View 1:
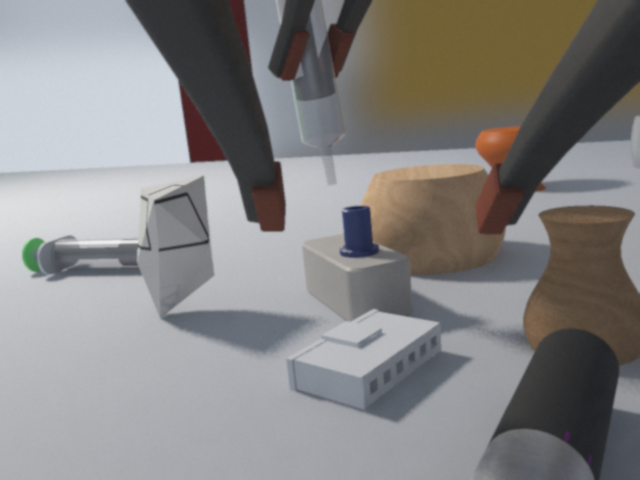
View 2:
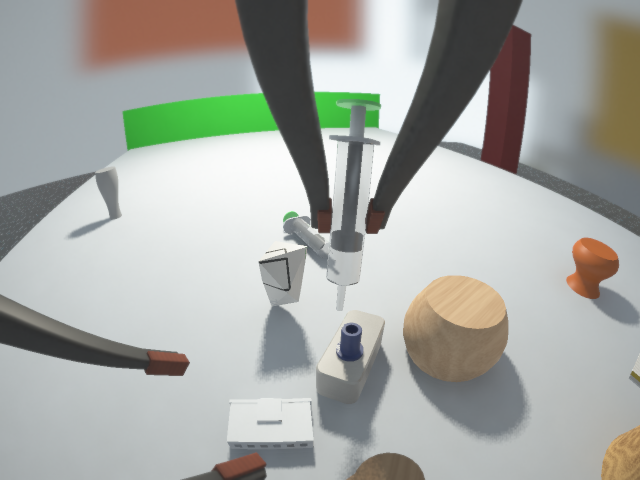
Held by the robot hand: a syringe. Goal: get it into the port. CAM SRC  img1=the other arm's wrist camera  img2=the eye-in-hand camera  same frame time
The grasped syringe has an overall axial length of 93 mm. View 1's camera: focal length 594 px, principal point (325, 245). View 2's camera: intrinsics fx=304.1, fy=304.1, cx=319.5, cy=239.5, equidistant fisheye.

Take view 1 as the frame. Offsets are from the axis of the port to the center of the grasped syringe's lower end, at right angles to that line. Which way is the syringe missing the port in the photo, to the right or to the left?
It's missing it to the left.
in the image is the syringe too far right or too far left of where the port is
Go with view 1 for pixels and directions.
too far left
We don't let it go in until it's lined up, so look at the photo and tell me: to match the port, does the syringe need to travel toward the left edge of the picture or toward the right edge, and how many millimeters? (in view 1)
Toward the right edge, 7.5 mm
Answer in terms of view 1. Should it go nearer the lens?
No
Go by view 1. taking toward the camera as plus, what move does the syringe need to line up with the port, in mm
-1.4 mm
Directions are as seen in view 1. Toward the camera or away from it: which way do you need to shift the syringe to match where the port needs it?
Away
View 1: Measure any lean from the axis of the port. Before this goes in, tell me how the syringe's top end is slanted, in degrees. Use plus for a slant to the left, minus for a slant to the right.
+5°
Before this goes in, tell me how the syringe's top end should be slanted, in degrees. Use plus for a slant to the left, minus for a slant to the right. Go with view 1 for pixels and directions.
-5°
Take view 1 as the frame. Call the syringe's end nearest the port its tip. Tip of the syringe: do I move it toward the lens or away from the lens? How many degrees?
Away from the lens, 10°
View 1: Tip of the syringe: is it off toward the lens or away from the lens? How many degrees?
Toward the lens, 10°
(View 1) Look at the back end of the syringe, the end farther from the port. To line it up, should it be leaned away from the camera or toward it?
Toward it
